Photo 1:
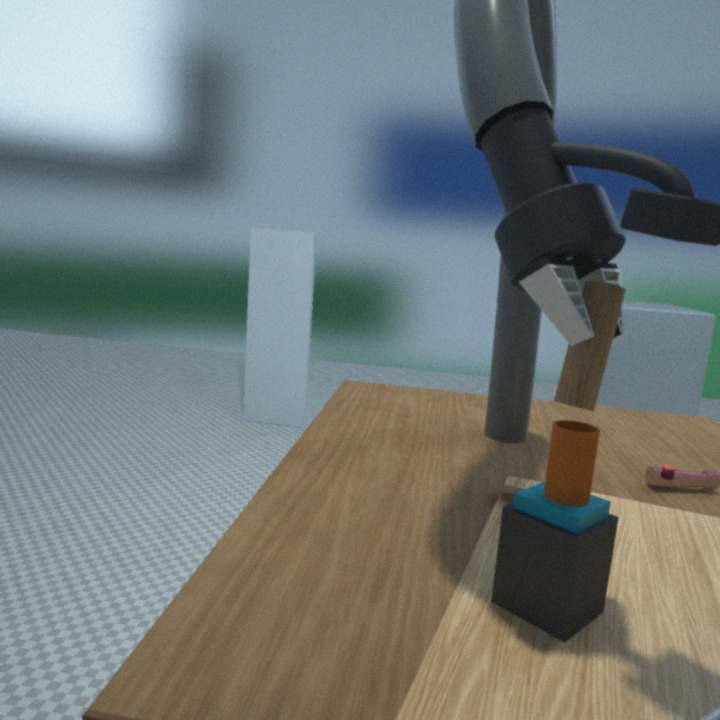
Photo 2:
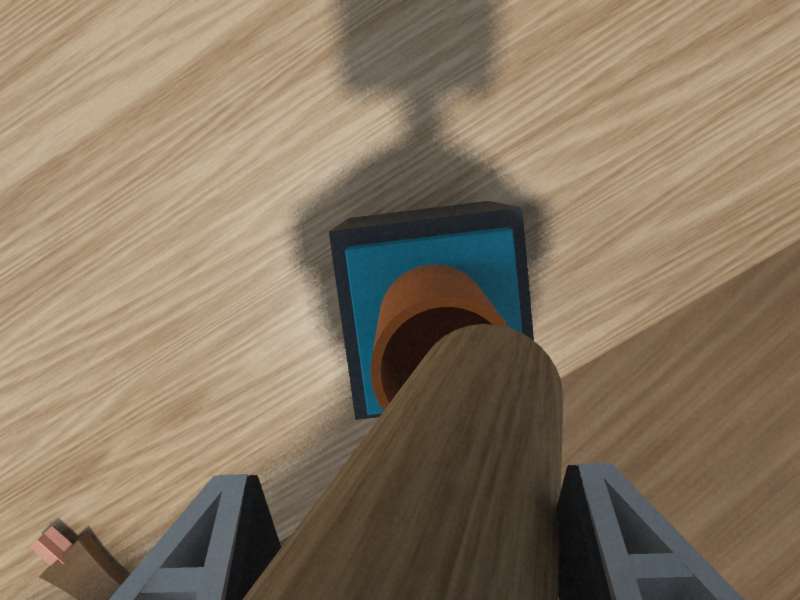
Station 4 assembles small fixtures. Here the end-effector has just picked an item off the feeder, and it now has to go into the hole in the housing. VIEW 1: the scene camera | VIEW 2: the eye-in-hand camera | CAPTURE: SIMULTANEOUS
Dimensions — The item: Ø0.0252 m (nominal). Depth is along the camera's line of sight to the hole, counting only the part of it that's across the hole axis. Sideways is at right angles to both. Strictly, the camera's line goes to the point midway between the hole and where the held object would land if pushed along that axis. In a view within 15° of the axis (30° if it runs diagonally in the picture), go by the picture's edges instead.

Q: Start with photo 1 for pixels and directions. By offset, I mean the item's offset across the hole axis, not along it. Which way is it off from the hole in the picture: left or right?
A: Left
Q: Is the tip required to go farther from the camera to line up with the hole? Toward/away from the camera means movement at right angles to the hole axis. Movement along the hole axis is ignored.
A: Yes
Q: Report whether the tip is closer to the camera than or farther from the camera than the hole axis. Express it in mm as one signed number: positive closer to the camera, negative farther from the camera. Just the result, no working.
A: 5
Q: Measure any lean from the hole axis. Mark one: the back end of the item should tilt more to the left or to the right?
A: left
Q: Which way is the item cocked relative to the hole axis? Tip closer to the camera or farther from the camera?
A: Closer
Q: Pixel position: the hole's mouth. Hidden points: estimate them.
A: [576, 426]
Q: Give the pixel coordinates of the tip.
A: [573, 406]
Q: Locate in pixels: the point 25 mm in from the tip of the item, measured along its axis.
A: [583, 368]
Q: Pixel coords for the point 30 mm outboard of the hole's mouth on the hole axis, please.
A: [582, 381]
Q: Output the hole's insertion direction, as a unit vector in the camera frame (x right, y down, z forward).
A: [-0.07, 0.98, 0.18]
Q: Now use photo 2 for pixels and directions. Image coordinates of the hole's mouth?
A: [446, 371]
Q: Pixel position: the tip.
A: [487, 395]
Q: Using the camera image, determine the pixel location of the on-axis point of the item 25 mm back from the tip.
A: [465, 458]
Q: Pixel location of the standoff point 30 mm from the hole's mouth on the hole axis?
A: [460, 430]
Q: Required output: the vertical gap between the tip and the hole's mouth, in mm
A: 14
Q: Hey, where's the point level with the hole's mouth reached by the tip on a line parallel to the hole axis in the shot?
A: [478, 371]
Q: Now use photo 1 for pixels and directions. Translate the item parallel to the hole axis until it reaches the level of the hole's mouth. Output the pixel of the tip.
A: [570, 427]
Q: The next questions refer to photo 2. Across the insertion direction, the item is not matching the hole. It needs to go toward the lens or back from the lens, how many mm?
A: Toward the lens, 2 mm.
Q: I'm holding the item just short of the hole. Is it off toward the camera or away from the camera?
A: It's off away from the camera.
